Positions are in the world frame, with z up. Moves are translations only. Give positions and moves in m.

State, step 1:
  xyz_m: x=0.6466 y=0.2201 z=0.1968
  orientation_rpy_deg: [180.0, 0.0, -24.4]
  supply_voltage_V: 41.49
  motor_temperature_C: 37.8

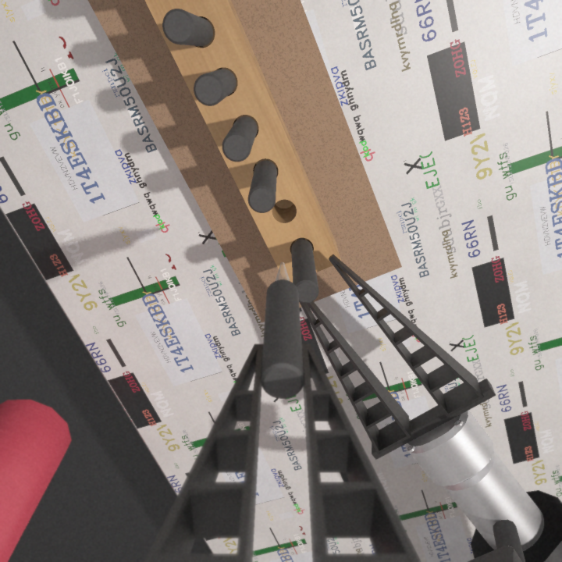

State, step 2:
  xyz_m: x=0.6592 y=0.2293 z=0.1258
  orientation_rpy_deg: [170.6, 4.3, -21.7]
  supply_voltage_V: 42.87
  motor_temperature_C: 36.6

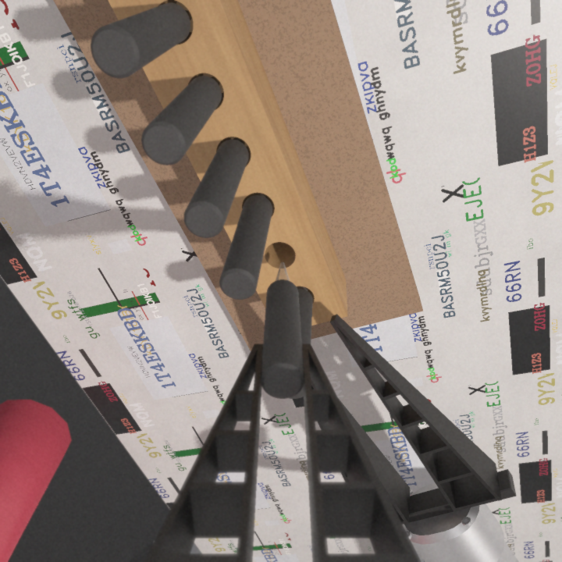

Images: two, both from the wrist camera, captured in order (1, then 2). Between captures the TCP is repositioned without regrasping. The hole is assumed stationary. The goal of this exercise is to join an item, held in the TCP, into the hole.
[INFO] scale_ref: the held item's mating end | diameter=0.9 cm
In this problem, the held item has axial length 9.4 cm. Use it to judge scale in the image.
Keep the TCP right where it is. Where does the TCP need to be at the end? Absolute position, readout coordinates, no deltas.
x=0.6592 y=0.2293 z=0.1258

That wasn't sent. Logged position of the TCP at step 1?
x=0.6466 y=0.2201 z=0.1968
